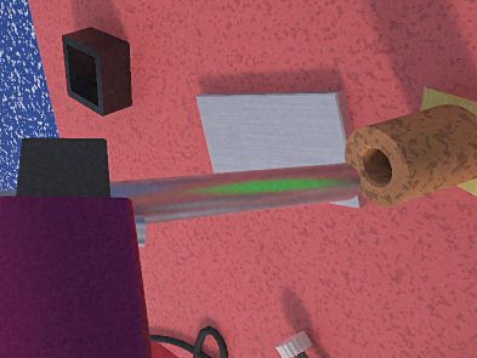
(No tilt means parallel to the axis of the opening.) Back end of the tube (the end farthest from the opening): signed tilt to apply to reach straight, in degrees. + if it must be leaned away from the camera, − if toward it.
14°
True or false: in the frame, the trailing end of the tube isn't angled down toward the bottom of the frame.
True
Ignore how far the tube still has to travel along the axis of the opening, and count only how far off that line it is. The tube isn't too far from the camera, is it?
No, it isn't.
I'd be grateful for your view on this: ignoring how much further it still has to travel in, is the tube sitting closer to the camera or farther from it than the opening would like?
closer
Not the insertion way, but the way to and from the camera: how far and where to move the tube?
4 mm farther from the camera
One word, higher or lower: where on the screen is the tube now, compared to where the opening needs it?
lower
